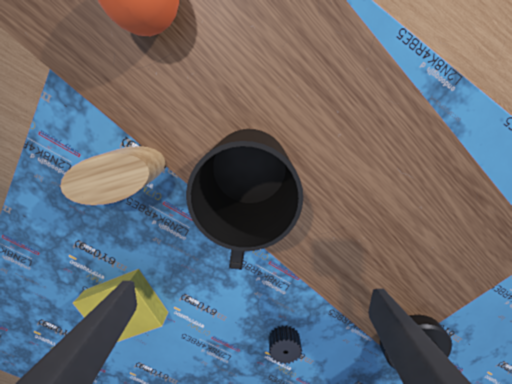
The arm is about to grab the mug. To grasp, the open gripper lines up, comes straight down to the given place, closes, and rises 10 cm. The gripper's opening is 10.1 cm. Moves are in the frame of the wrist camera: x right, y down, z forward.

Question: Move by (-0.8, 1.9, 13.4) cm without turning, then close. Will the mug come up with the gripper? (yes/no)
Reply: yes
